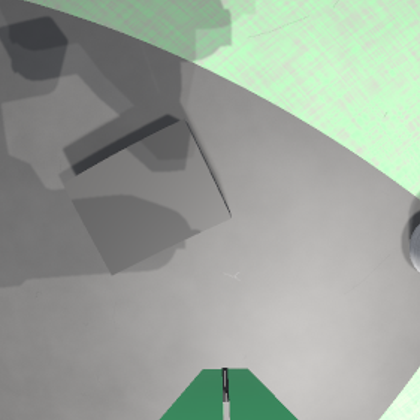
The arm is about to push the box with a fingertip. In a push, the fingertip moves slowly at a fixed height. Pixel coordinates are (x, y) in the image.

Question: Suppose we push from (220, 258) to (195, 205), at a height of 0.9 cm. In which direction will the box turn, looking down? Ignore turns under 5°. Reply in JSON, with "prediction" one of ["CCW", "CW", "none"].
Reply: {"prediction": "CCW"}
